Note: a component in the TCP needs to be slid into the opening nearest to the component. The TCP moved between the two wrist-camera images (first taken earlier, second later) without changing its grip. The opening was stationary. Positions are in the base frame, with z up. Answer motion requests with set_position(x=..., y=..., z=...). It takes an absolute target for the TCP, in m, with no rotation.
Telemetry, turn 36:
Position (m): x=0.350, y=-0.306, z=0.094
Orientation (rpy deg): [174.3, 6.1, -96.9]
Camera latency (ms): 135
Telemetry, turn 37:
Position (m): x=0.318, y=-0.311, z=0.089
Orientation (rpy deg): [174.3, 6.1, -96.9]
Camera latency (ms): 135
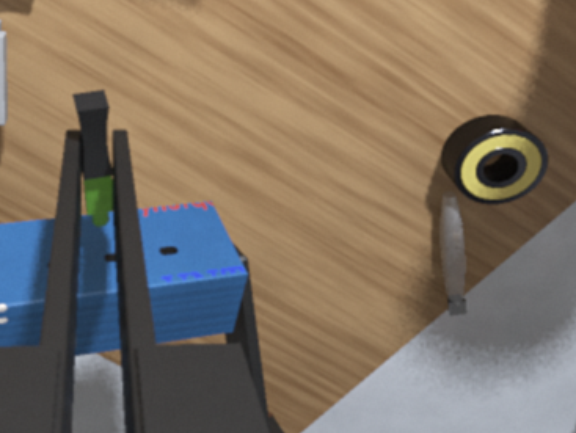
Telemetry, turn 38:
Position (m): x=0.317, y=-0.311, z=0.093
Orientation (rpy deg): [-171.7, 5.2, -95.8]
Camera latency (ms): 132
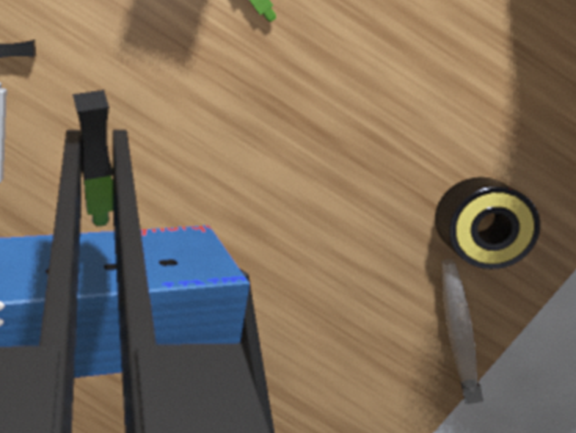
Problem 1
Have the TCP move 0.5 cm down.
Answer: set_position(x=0.317, y=-0.311, z=0.088)
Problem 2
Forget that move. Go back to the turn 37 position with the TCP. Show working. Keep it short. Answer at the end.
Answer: Now at x=0.317, y=-0.311, z=0.093
Move by x=0.001, y=0.000, z=-0.004
x: 0.317 + 0.001 = 0.318
y: -0.311 + 0.000 = -0.311
z: 0.093 - 0.004 = 0.089
So: set_position(x=0.318, y=-0.311, z=0.089)
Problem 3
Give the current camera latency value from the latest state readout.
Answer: 132 ms
